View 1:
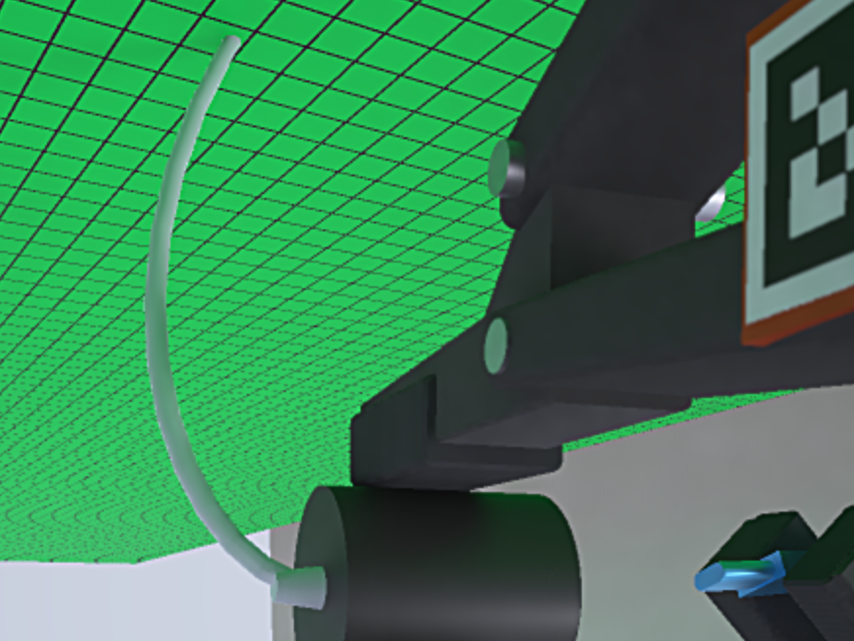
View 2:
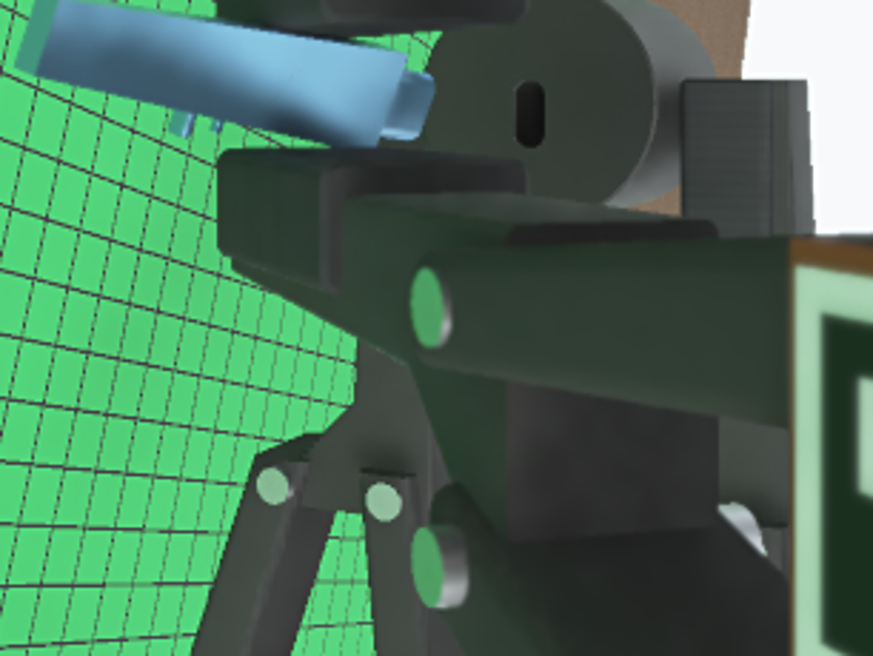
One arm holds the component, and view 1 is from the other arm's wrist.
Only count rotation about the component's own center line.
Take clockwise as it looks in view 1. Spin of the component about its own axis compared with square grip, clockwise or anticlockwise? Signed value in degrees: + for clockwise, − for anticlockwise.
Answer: -19.0
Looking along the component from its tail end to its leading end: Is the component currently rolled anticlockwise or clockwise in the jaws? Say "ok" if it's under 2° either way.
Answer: Clockwise
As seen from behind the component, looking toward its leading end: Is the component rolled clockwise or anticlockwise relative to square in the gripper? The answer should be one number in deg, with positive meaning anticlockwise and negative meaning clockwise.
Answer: -19.0
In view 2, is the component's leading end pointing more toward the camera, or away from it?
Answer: Away
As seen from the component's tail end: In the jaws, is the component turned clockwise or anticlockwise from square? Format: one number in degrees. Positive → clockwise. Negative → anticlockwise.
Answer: 19.0
